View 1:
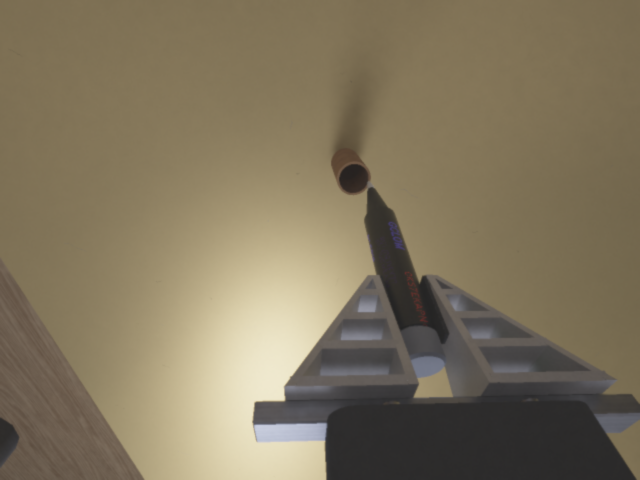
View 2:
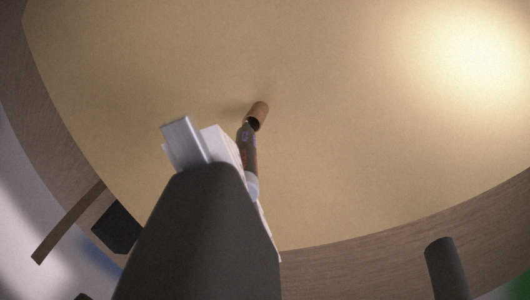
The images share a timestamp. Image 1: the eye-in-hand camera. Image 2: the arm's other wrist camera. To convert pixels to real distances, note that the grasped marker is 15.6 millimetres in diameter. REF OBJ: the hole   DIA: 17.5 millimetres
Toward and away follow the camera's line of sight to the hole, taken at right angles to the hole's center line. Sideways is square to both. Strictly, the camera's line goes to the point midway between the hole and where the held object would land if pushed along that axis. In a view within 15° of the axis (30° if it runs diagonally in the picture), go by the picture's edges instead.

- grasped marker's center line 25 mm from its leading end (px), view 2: (246, 130)
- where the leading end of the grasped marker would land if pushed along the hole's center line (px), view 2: (248, 117)
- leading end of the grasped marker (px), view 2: (246, 121)
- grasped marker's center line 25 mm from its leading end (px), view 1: (376, 208)
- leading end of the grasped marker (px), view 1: (369, 182)

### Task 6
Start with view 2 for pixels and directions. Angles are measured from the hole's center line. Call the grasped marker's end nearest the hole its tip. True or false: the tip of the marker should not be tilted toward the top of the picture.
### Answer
False
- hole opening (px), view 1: (353, 178)
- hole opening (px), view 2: (251, 124)
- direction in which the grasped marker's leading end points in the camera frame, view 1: [-0.04, -0.67, 0.74]

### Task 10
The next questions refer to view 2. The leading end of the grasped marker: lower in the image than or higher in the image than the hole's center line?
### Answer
higher

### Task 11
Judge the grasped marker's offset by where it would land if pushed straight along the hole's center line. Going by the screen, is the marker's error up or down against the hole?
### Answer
The error is up on the screen.
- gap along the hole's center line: 8.3 mm

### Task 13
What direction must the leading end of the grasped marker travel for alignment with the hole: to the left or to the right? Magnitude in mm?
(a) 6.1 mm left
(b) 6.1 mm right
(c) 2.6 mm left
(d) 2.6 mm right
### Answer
d

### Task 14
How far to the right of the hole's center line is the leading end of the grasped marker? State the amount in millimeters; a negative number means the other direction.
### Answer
-2.6
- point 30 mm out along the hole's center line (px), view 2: (242, 138)
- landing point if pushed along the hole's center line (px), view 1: (366, 178)

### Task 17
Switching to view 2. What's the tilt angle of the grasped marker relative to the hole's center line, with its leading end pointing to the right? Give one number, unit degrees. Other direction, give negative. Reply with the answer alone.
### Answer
-15

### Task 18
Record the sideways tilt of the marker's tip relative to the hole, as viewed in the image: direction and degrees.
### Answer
Left, 15°
